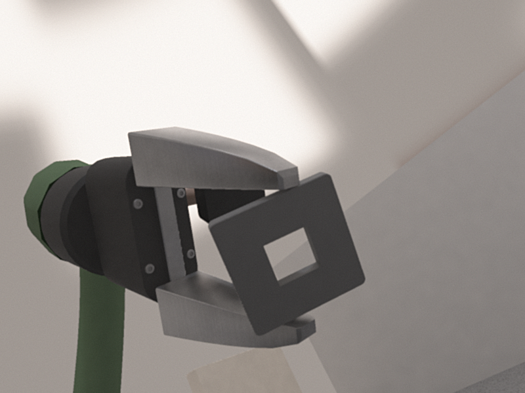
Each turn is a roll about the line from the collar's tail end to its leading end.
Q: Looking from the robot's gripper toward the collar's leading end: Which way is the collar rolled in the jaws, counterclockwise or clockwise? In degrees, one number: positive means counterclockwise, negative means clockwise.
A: -14.6
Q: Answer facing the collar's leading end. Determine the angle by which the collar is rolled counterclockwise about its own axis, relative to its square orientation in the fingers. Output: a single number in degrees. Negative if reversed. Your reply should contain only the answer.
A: 14.6
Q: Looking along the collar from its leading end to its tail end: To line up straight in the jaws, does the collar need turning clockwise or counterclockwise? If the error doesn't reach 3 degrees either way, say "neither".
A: clockwise
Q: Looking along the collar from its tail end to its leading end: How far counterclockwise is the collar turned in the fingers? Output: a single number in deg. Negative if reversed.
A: -14.6
